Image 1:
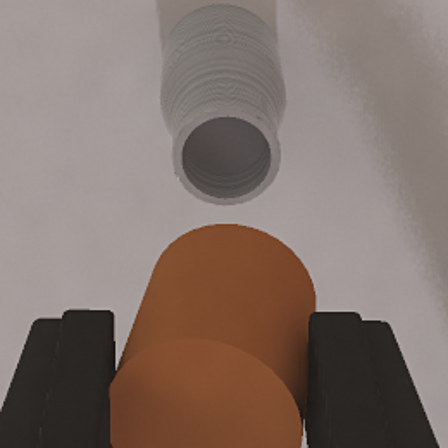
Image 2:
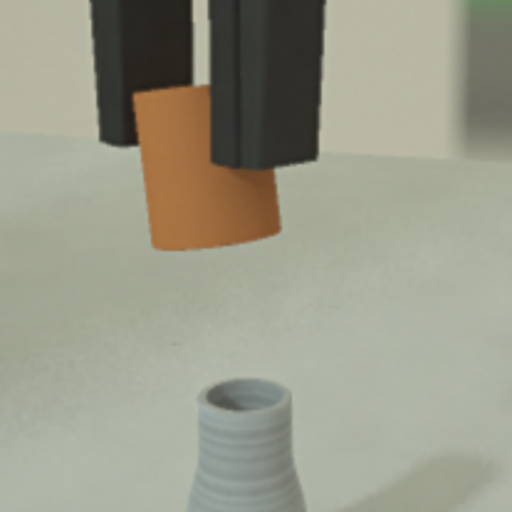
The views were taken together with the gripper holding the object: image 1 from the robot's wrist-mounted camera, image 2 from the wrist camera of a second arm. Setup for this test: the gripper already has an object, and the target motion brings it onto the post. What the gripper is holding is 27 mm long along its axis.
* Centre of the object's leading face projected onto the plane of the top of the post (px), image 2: (219, 405)
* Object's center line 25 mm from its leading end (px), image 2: (200, 96)
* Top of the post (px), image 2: (244, 395)
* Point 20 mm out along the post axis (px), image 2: (243, 290)
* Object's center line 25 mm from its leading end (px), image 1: (204, 415)
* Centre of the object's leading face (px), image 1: (232, 297)
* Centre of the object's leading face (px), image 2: (217, 238)
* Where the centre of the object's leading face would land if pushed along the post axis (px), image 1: (226, 193)
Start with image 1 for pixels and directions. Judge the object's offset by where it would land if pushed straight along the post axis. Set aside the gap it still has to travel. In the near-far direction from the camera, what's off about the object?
It's too far from the camera.
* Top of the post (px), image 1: (226, 158)
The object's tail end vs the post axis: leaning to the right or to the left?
Left
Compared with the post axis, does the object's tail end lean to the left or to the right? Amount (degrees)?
Left, 9°
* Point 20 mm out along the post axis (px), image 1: (229, 218)
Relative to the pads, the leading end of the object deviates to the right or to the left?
Right
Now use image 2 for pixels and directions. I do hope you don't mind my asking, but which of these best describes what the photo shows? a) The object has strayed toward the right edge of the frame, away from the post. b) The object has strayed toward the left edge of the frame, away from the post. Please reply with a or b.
b
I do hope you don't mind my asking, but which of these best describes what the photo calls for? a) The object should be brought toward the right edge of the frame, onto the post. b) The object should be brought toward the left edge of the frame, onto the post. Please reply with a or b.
a
